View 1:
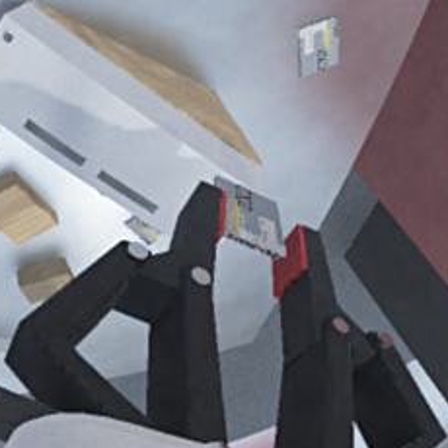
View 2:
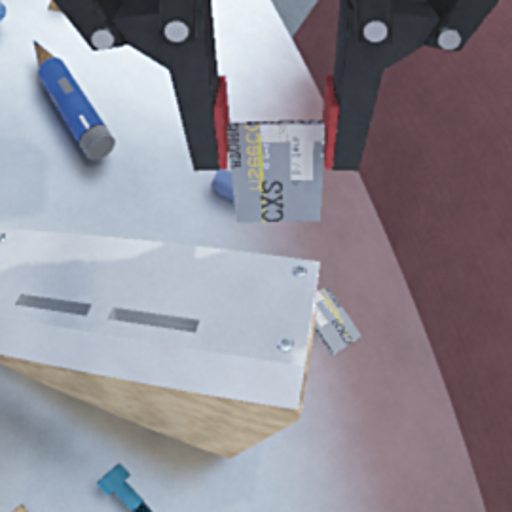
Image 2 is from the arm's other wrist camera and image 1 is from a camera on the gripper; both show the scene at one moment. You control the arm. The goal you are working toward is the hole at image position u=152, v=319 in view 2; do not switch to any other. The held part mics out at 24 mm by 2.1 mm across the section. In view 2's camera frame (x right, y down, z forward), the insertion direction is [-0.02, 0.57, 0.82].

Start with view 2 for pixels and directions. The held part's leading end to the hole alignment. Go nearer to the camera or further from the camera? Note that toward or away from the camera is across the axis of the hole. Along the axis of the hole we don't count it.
nearer

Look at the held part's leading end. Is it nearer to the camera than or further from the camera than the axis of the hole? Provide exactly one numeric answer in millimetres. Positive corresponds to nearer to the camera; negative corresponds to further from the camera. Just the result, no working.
-21.8

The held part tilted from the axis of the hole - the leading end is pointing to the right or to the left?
right

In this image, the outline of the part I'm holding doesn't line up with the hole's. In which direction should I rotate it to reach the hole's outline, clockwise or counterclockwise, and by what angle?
Clockwise, 9.7°.

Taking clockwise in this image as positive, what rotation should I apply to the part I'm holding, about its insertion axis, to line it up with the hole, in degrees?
+9.7°

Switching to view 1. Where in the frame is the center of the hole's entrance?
[127, 192]

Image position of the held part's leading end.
[245, 190]

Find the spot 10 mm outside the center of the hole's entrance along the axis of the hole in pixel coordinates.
[123, 206]

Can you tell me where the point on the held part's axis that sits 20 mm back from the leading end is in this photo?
[248, 222]

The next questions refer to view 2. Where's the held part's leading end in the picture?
[278, 219]

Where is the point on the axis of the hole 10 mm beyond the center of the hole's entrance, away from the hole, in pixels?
[145, 296]

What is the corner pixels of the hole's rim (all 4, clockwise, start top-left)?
[112, 307], [200, 319], [195, 332], [107, 319]

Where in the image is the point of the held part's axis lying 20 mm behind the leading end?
[276, 162]

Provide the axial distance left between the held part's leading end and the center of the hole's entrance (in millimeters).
11.7

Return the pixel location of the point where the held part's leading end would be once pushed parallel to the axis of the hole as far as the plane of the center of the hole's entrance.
[277, 248]

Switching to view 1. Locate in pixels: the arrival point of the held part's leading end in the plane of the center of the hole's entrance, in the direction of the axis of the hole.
[243, 174]
